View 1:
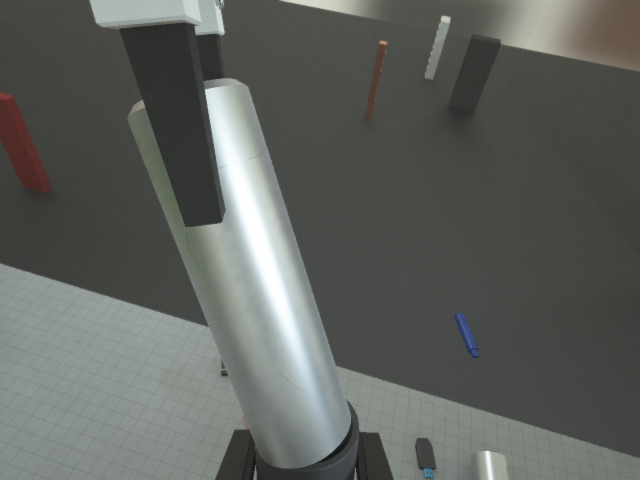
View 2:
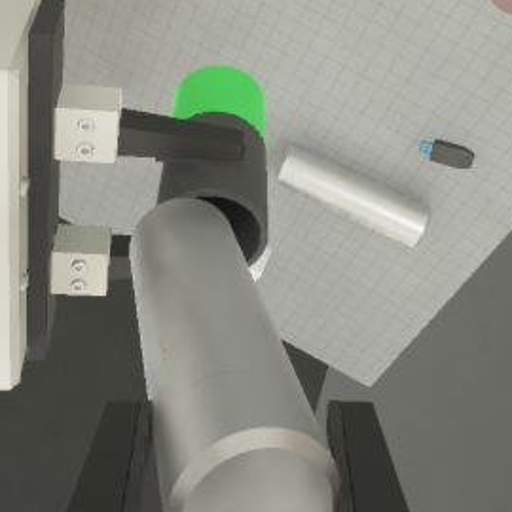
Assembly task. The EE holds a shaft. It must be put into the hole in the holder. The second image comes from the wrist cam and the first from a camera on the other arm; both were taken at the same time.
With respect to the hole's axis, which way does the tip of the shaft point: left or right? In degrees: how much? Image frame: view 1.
Right, 18°
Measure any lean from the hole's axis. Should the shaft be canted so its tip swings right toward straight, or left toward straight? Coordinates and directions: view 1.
Left
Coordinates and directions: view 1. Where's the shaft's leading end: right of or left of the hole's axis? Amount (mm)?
0 mm
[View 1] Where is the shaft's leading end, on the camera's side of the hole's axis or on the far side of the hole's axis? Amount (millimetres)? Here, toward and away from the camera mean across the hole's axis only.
Camera's side, 8 mm
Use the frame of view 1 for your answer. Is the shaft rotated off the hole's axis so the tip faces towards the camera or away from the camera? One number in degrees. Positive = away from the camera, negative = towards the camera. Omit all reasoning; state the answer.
-10
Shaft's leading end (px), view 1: (305, 433)
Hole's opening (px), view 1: (307, 421)
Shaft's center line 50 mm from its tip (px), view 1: (251, 279)
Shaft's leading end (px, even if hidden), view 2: (181, 243)
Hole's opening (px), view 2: (210, 236)
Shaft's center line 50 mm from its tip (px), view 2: (209, 344)
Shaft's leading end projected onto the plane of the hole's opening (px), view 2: (182, 232)
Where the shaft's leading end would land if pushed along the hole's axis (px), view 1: (305, 443)
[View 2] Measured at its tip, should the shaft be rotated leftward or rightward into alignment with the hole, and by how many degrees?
Rightward, 10°
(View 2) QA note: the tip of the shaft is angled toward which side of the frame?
Left
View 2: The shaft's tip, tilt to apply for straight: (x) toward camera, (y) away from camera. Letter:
x
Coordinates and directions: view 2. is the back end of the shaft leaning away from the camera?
no
